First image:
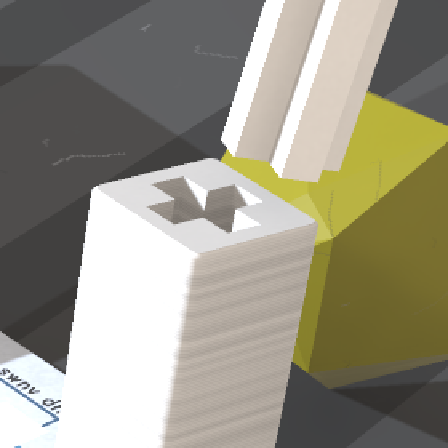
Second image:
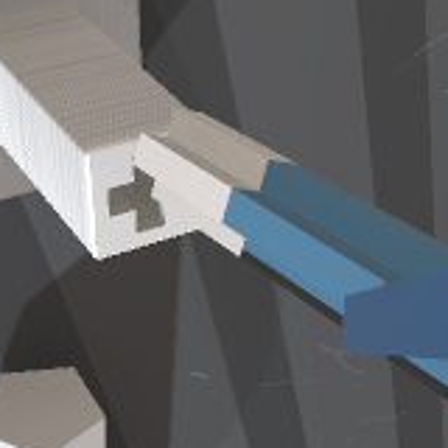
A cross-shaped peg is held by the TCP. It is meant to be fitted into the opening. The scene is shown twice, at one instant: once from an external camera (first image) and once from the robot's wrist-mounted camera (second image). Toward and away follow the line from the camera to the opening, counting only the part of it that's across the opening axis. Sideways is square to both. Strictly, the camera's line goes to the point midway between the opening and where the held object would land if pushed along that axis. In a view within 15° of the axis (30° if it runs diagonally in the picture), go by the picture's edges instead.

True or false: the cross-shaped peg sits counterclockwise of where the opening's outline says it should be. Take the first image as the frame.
False.
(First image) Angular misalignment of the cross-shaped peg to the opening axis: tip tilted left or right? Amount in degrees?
left, 7.7°
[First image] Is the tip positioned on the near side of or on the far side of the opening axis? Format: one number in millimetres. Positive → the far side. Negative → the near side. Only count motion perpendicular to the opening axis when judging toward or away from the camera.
4
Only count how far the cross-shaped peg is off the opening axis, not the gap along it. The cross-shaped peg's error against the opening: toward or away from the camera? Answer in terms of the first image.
Away
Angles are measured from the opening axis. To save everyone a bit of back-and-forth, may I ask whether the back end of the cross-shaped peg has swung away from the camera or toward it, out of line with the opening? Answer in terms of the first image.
Away
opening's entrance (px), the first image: (205, 204)
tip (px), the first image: (280, 155)
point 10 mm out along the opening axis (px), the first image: (221, 111)
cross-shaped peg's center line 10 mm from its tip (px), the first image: (311, 62)
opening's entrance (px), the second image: (149, 191)
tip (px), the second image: (176, 154)
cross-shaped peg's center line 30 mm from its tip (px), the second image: (316, 239)
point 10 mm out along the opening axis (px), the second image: (185, 229)
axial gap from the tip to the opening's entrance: 5 mm
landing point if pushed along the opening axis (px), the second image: (159, 138)
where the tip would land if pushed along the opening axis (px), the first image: (272, 196)
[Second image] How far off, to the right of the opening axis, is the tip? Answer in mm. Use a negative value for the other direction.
6
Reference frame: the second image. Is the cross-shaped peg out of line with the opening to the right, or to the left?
right
